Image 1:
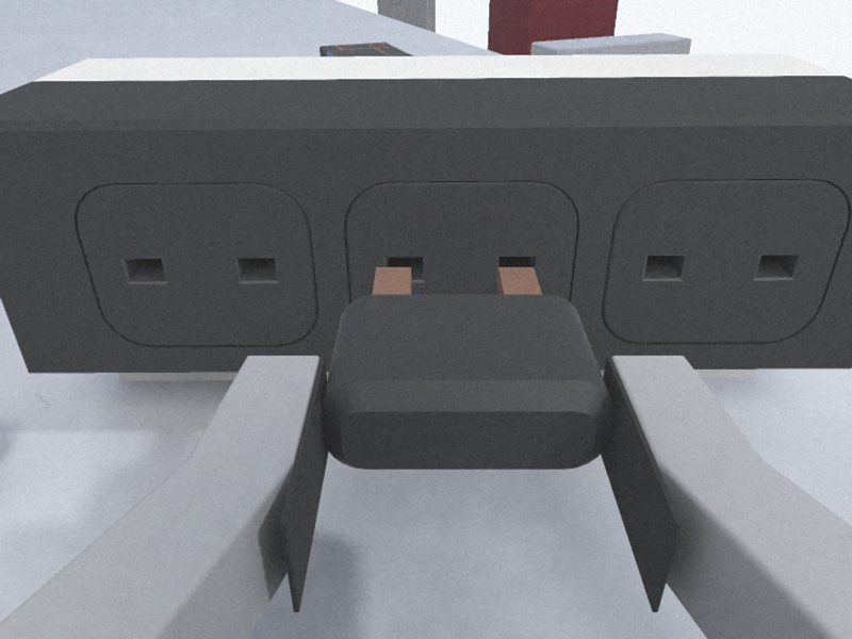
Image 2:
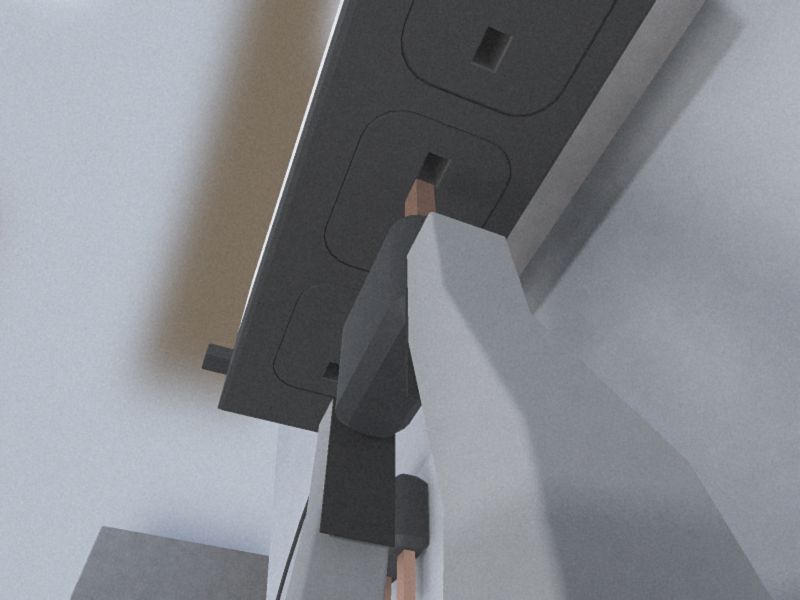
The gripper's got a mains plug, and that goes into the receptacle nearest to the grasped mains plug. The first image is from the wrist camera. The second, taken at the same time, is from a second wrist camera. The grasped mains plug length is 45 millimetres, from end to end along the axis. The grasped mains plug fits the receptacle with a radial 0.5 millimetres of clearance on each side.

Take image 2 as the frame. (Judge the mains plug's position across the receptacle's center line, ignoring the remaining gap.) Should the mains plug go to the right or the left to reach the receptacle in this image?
The right
